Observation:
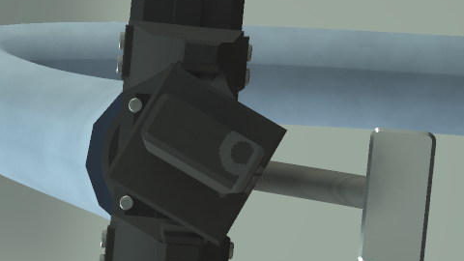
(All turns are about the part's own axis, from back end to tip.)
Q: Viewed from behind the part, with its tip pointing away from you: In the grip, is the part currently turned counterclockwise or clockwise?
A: counterclockwise
